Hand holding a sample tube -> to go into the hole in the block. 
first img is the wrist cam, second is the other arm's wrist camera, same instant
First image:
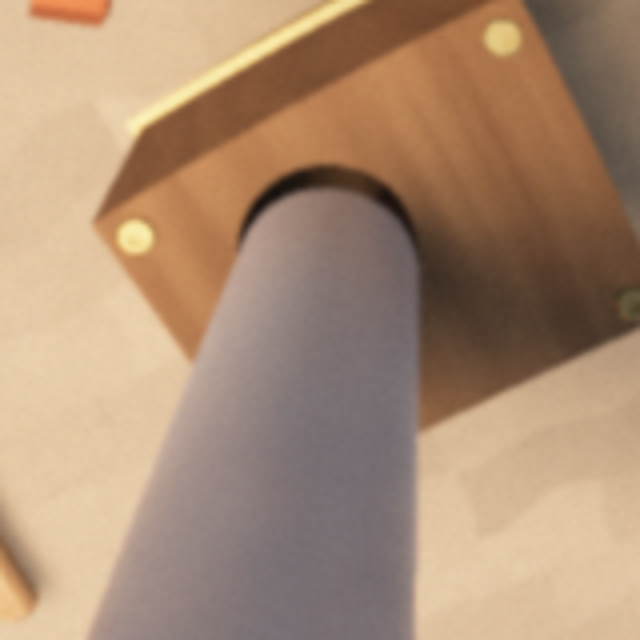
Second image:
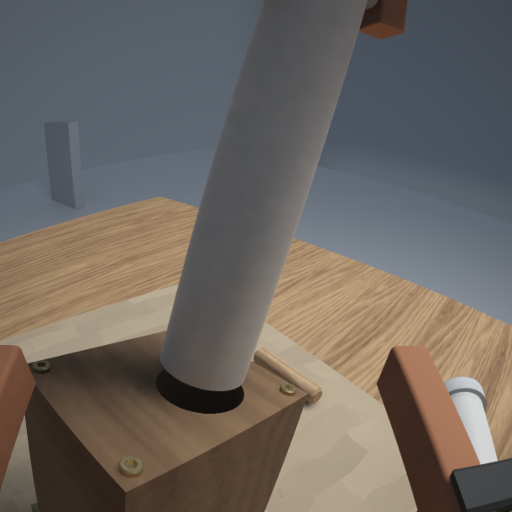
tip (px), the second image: (202, 368)
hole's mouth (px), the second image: (200, 386)
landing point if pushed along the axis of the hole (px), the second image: (199, 383)
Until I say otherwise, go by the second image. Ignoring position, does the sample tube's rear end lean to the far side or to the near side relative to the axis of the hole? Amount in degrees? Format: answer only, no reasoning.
1.2° to the far side
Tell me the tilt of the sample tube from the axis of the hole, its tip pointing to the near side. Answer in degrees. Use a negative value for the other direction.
1.2
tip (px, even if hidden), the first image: (328, 271)
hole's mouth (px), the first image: (327, 249)
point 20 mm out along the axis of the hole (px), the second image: (210, 332)
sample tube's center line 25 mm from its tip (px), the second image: (223, 298)
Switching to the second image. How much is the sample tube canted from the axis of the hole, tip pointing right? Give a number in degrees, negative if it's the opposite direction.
-5.3
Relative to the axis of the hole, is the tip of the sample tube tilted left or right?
left
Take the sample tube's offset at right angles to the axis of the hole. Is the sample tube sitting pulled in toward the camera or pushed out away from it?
Pushed out away from the camera, 1.6 mm.
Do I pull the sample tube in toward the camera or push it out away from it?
Pull it in toward the camera, 1.6 mm.
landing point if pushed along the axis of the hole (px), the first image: (327, 259)
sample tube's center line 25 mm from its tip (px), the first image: (317, 329)
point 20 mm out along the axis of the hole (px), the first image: (331, 292)
